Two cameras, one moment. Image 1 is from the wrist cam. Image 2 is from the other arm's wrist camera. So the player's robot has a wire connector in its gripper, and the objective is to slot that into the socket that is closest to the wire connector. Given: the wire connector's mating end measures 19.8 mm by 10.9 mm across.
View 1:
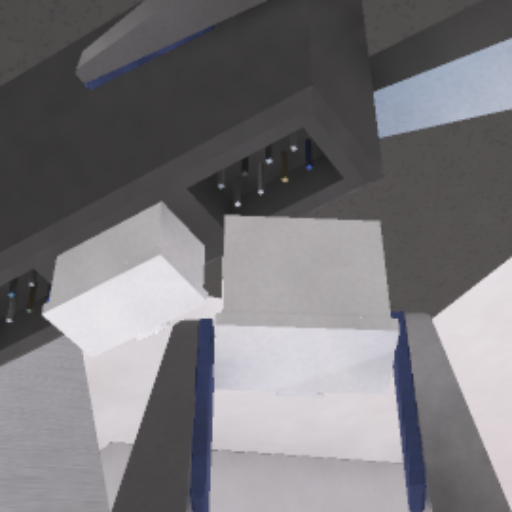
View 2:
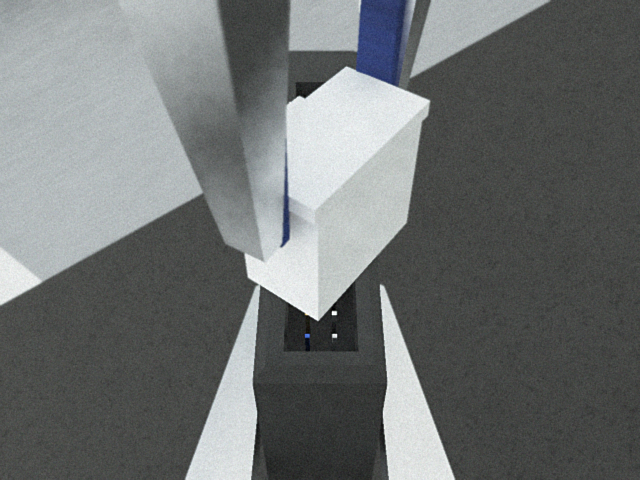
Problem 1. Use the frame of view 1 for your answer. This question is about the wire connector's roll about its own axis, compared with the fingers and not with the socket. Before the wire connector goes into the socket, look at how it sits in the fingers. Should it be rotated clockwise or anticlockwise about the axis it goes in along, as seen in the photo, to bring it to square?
It should be rotated anticlockwise.
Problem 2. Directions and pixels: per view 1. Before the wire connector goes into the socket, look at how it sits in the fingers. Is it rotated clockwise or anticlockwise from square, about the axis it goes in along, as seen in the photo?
It's rotated clockwise from square.
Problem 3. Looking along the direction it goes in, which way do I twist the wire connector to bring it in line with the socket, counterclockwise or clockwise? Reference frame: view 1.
Twist it 36.8° counterclockwise.
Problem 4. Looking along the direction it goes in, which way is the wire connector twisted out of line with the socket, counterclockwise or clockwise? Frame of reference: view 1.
It's twisted 36.8° clockwise out of line.
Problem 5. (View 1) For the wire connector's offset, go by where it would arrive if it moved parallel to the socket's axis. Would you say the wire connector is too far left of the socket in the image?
No
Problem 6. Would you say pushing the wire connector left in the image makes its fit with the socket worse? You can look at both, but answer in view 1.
No
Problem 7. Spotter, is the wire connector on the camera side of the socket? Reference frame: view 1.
Yes
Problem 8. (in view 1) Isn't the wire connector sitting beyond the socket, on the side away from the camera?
No
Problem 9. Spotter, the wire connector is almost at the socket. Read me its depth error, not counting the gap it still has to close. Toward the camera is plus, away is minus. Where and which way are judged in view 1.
+4 mm
